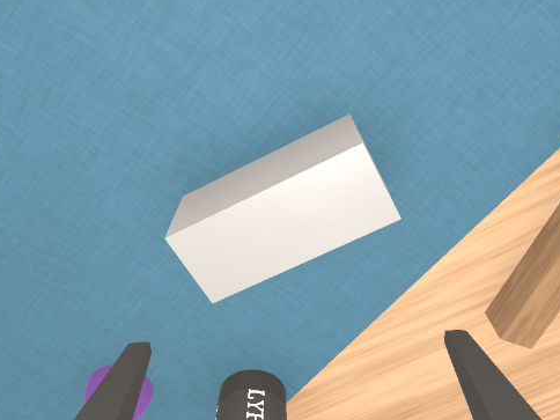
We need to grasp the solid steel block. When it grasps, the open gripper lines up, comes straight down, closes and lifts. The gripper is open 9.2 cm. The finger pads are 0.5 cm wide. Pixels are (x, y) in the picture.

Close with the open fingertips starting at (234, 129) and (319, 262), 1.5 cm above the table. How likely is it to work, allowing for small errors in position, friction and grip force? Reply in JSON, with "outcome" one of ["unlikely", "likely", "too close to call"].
{"outcome": "too close to call"}
